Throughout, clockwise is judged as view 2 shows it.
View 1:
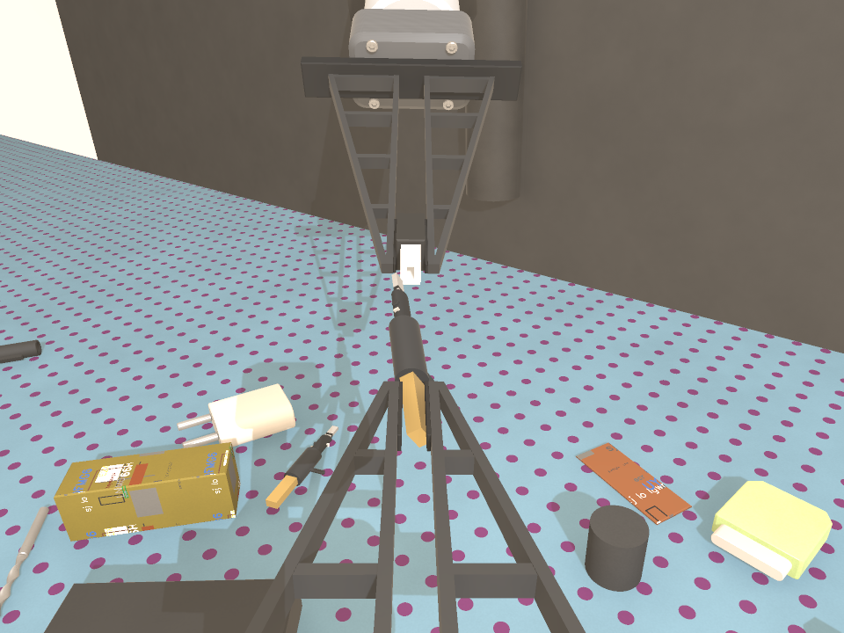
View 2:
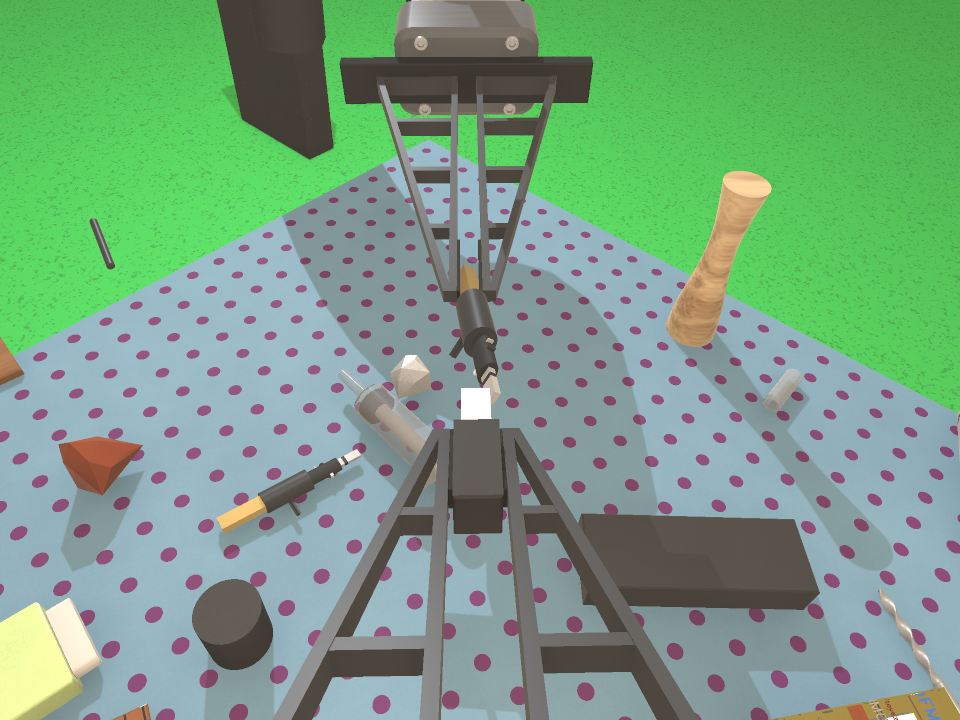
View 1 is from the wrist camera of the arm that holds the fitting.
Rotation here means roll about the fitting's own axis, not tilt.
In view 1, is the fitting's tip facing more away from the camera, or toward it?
away
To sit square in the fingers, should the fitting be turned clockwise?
no
